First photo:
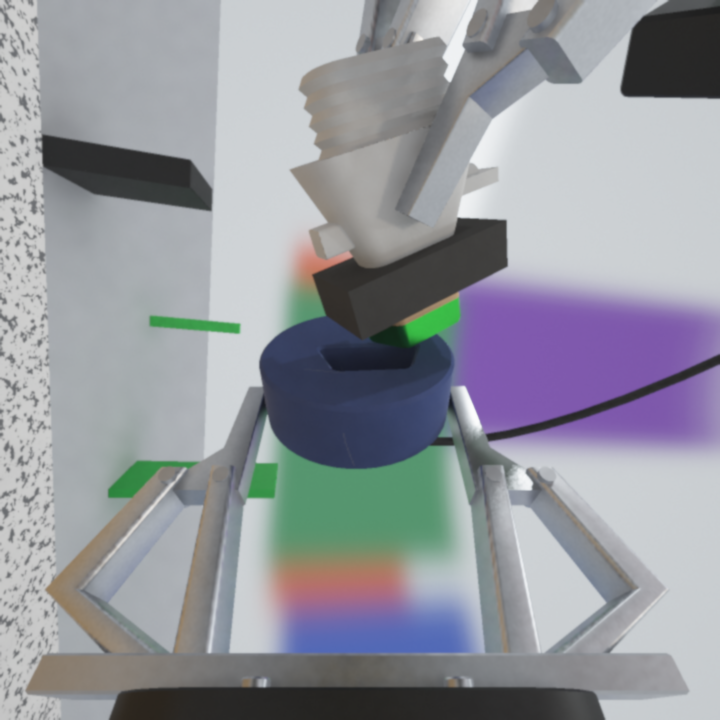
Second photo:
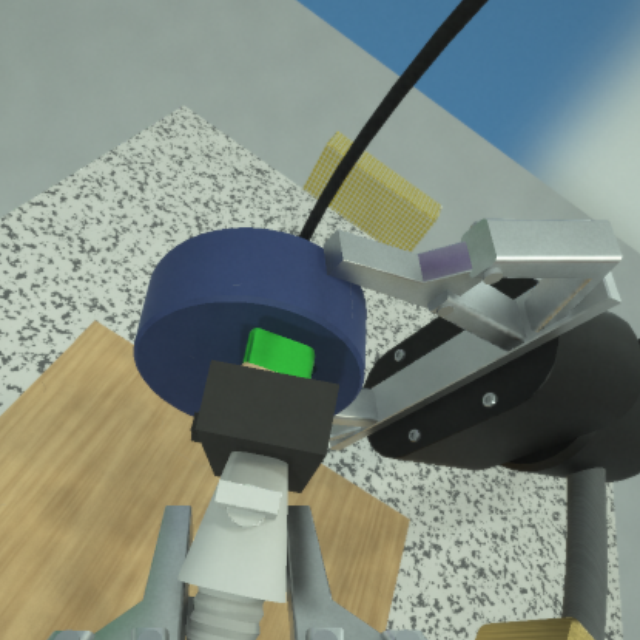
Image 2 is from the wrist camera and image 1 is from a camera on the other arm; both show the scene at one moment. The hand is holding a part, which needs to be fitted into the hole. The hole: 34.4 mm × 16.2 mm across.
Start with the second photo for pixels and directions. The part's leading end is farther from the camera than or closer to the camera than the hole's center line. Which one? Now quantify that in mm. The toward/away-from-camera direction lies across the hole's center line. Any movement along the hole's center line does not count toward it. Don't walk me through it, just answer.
Closer, 19 mm

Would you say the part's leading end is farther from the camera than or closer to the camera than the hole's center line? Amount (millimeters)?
Closer, 19 mm

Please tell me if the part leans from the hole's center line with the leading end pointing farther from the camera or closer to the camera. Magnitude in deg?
Closer, 13.4°

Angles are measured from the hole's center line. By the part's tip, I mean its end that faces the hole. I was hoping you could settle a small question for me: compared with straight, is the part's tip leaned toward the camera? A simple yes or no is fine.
Yes

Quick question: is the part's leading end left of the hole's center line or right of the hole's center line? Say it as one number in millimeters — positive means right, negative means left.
+2

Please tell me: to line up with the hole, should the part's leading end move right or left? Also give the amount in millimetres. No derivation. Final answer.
Left, 2 mm

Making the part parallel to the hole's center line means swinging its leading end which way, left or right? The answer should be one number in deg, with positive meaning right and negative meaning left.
-5.0

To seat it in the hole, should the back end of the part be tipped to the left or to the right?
right

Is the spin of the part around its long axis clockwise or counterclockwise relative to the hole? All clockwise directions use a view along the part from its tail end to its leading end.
Counterclockwise

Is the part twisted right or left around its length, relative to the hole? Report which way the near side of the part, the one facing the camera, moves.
Left
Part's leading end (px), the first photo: [421, 327]
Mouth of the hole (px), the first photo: [370, 355]
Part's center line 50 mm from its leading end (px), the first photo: [391, 164]
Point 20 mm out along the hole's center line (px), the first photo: [370, 299]
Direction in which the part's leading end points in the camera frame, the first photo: [0.25, 0.81, 0.53]
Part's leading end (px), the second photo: [280, 360]
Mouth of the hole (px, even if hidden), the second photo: [269, 377]
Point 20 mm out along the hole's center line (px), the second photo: [262, 439]
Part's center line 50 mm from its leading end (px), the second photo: [239, 561]
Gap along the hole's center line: 7 mm
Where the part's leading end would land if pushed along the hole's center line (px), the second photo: [283, 337]
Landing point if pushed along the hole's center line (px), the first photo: [419, 345]

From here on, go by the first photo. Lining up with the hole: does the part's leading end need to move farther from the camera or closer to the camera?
Closer

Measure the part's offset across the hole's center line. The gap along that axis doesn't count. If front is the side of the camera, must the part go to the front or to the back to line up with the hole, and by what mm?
To the front, 9 mm.
